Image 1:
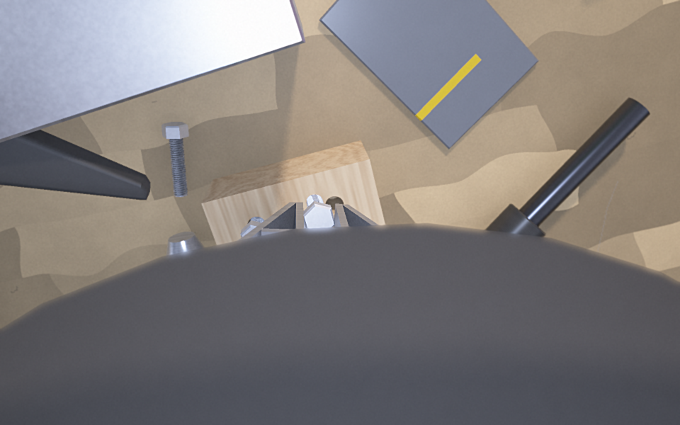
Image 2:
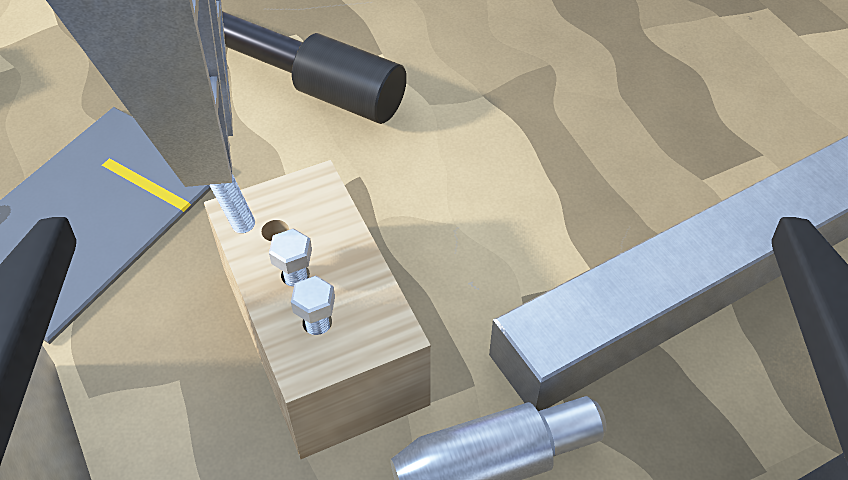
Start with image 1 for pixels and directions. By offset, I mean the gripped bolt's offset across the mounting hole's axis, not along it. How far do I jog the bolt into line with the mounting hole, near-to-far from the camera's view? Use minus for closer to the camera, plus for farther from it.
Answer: +6.2 mm
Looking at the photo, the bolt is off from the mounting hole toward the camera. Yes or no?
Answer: Yes
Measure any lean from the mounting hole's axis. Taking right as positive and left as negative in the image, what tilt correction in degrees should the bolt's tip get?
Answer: 2°
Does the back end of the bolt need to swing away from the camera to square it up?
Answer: Yes
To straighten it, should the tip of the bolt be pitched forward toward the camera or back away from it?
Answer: The tip should be pitched forward toward the camera.
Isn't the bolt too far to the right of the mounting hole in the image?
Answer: No
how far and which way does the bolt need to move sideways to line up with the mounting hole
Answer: 6.2 mm right
